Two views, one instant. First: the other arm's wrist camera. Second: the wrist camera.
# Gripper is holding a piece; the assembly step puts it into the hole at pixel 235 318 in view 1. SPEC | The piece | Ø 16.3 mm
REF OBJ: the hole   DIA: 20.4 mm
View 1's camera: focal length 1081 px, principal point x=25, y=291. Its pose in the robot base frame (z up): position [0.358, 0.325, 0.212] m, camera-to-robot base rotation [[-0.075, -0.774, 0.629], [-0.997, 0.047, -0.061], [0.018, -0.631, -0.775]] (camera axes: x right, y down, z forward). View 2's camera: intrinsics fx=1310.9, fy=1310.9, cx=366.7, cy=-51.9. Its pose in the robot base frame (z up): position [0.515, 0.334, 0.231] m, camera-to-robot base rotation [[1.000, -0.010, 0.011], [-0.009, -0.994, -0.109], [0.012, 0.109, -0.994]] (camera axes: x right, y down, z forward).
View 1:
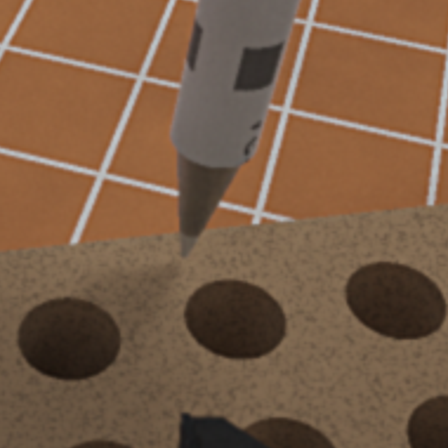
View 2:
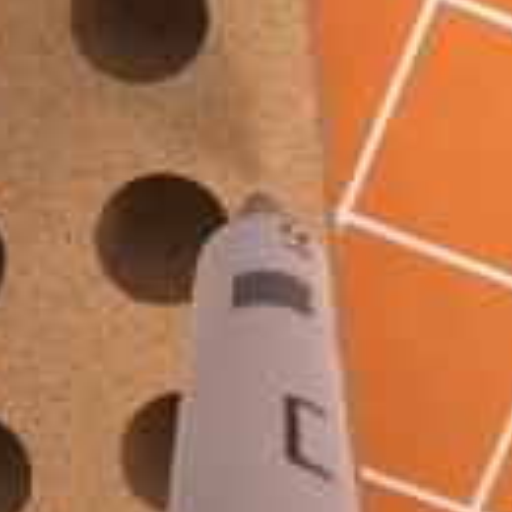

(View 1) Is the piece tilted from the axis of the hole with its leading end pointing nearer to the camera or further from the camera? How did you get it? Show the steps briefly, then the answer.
Leading end at x=184, y=255
50 mm back along its center line: x=235, y=50
If it were straight, that would be at x=222, y=63
The difference has a component of 15.8 px further from the camera
At about 3.67 px/mm, that's 15.8 / 3.67 = 4.3 mm
Its rear end leans asin(4.3 / 50) = 5° that way, so its leading end points nearer to the camera
Answer: Nearer
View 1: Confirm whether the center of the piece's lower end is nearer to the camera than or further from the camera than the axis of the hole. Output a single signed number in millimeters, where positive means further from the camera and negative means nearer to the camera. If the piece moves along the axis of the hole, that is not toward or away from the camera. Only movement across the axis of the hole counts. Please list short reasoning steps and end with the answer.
View 1: leading end at x=184, y=255, hole at x=235, y=318
View 2: leading end at x=261, y=190, hole at x=163, y=239
Let g be the gap along the axis, d the offset away from view 1's camera, and s the offset to the right in view 1
s ≈ -12.8 mm
In view 1 it looks 9.8 mm out along the axis: 0.63 g + 0.77 d + 0.04 s = 9.8
In view 2 it looks 10.2 mm across the axis (right is positive): 1.0 d + 0.06 s = 10.2
Solving: g = 3.0 mm, d = 11.0 mm
Answer: 11.0
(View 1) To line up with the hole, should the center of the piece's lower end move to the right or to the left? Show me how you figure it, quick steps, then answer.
Leading end at x=184, y=255, hole at x=235, y=318
Gap along the axis ≈ 2.7 mm
Pushed straight in, it lands at x=182, y=264
Its miss has a component of 63.7 px to the left
Scale that way ≈ 4.96 px/mm
Offset = 63.7 / 4.96 = 12.8 mm
Answer: Right
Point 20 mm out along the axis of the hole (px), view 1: x=253, y=252
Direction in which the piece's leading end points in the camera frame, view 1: [-0.07, 0.69, 0.72]
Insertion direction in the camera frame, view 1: [-0.02, 0.63, 0.78]
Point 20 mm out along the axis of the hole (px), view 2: x=142, y=289
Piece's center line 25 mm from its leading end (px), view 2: x=261, y=258
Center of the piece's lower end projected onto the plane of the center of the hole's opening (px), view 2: x=262, y=185
